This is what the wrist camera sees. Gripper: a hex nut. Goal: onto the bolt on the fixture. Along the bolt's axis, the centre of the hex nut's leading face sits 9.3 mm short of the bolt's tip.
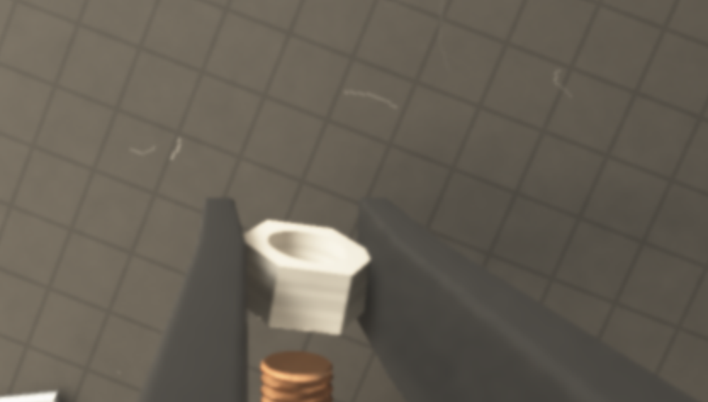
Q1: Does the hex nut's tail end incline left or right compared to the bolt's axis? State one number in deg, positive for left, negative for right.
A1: -9

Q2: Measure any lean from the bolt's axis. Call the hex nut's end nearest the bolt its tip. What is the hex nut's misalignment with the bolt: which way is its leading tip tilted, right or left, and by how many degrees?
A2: Left, 9 degrees

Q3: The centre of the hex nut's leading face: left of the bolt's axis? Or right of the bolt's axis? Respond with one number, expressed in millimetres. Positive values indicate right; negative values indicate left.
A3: -0.1

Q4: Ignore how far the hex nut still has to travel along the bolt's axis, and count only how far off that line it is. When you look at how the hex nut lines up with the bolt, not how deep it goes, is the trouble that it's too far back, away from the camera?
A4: Yes

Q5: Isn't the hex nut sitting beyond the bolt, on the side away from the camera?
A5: Yes

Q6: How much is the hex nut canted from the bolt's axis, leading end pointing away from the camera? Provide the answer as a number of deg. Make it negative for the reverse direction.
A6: 7

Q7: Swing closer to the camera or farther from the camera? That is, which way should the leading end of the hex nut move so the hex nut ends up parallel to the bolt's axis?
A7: closer

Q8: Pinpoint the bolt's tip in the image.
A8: (296, 362)

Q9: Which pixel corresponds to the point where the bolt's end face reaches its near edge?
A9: (296, 375)

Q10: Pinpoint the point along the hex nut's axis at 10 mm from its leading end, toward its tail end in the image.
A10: (306, 247)

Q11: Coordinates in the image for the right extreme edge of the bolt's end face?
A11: (332, 364)

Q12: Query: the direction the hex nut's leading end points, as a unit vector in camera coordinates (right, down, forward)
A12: [-0.14, 0.96, 0.25]

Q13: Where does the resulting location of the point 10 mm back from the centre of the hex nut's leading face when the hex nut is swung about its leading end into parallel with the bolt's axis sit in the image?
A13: (296, 244)

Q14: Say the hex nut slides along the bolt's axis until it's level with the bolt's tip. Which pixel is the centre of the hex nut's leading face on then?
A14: (296, 359)
